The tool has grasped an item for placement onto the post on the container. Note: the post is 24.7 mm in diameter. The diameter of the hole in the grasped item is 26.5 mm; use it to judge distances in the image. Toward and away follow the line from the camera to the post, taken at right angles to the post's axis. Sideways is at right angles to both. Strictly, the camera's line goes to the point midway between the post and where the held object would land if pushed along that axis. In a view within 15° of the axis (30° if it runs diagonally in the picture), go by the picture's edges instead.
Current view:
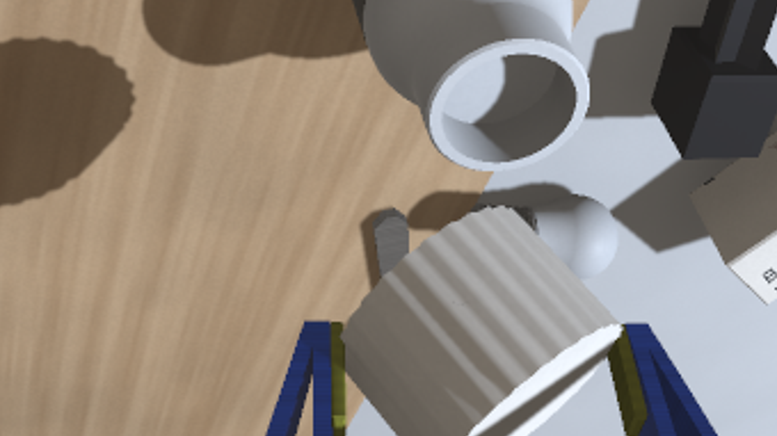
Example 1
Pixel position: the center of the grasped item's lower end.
(430, 291)
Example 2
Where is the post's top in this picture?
(510, 110)
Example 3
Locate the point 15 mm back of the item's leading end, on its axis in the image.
(501, 373)
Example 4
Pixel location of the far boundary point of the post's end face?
(525, 165)
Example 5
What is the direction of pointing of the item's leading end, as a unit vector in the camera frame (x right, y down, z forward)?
[-0.58, -0.74, 0.33]
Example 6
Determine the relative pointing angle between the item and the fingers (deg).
38
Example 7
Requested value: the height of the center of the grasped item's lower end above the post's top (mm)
22.0
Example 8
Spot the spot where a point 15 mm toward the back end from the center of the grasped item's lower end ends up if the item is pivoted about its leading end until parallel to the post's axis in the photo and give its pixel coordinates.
(454, 381)
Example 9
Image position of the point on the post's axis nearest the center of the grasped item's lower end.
(555, 217)
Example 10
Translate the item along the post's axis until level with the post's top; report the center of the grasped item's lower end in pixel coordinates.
(398, 181)
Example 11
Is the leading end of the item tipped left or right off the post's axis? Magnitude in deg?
23 deg left
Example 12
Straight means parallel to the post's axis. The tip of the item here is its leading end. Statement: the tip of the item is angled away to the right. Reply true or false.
false
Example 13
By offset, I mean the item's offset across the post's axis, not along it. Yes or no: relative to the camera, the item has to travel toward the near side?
Yes
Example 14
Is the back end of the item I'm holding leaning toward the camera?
No.
